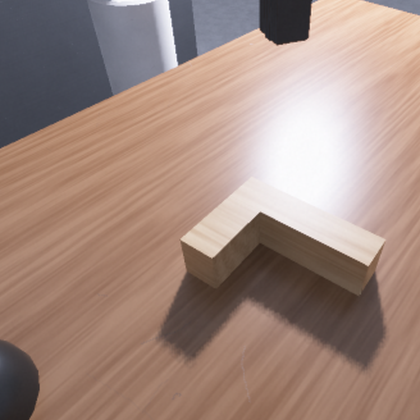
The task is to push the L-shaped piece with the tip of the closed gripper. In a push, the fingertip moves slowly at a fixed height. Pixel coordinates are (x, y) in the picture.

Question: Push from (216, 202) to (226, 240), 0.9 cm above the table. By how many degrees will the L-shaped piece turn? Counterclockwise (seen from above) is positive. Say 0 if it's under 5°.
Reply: 17
